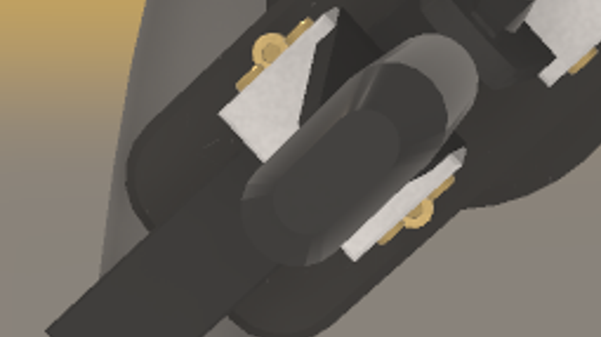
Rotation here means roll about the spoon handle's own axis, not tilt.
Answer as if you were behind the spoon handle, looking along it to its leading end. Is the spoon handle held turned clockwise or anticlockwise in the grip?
Clockwise
